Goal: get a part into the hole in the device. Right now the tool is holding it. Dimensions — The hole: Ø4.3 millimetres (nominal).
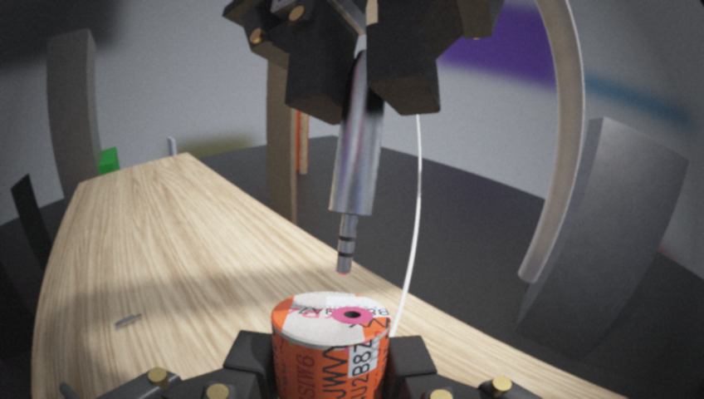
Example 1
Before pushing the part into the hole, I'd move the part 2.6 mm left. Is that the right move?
No. That move goes the wrong way. Swing the part's rear end 5° left, pivoting on its tip. Shift the part 2.6 mm right. Then slide it straight in.
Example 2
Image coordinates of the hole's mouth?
(352, 314)
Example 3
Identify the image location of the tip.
(342, 273)
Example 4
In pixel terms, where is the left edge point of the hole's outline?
(343, 314)
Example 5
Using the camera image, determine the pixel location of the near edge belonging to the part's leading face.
(342, 274)
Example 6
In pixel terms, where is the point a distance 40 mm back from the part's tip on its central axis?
(364, 98)
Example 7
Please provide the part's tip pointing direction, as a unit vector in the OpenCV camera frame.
[-0.13, 0.99, 0.06]
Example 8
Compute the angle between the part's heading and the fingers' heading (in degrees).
6°
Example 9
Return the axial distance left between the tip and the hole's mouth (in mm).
10.4 mm
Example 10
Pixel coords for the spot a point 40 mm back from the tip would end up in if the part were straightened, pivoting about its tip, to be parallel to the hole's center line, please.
(349, 98)
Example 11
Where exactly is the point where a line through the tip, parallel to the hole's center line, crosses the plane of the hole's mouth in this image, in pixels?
(341, 314)
